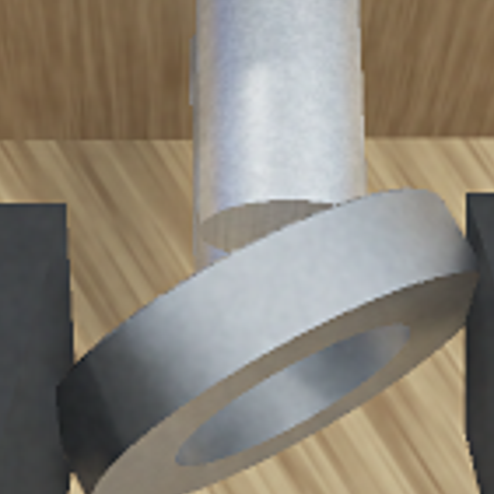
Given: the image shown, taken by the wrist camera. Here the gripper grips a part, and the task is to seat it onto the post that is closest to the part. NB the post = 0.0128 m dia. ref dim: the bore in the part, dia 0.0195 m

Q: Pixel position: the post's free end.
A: (283, 230)

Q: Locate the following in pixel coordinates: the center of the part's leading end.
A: (246, 313)

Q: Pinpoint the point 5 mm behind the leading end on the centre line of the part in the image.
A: (279, 371)

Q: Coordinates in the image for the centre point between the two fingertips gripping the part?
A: (268, 310)

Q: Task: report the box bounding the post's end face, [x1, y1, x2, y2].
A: [199, 199, 367, 258]

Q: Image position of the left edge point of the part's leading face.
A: (45, 419)

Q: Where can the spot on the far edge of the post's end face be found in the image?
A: (283, 258)

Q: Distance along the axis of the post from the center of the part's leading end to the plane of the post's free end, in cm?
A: 0.77 cm

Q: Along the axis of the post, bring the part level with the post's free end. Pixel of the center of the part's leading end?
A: (244, 215)

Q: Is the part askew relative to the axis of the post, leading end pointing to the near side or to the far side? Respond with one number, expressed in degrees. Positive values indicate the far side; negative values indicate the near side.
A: -2

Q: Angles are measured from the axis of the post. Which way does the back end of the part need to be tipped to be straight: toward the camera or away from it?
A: The back end needs to be tipped toward the camera.

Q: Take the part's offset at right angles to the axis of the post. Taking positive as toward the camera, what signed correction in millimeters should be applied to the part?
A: -3.4 mm
